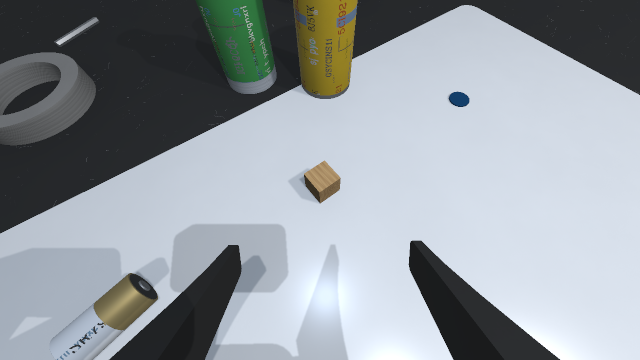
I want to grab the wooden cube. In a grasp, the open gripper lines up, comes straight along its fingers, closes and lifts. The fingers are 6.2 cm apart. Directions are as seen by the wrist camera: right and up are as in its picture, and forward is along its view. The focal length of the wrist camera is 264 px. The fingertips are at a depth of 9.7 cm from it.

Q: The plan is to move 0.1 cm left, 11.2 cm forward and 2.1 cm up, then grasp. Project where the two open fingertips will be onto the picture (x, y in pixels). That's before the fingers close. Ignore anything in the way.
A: (282, 189) and (360, 187)

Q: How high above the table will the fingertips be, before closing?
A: 1.6 cm

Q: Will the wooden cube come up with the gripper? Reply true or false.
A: false
